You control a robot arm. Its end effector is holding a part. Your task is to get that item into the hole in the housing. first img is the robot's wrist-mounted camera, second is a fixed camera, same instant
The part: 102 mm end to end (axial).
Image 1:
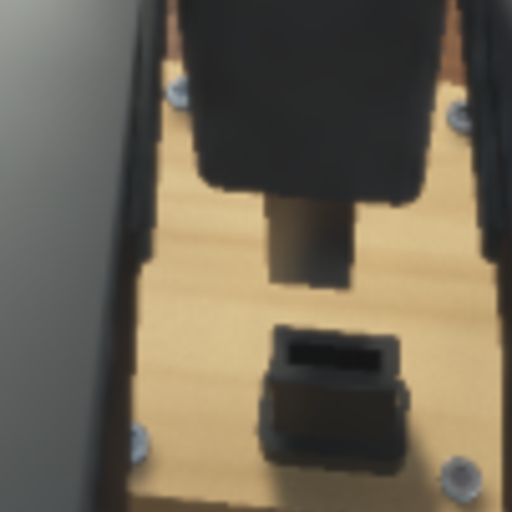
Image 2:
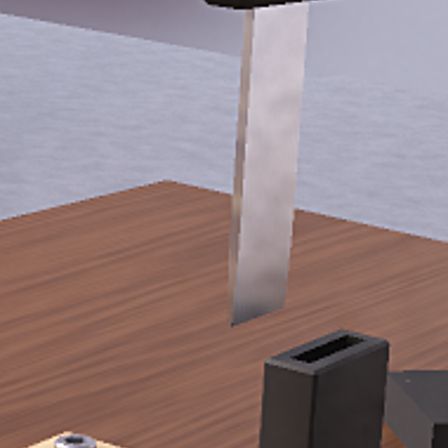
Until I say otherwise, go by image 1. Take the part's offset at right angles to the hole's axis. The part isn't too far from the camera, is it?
Yes, it is.
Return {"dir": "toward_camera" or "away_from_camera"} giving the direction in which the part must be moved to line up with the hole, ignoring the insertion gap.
{"dir": "toward_camera"}
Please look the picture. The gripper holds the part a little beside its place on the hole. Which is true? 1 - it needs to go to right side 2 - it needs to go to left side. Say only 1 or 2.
1
